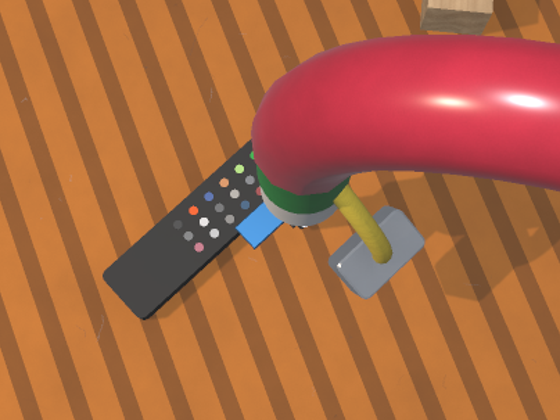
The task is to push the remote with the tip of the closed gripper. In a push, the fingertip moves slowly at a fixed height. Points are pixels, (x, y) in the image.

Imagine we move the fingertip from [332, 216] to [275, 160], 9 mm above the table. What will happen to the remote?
It slides, and turns counterclockwise by about 15° (seen from above).
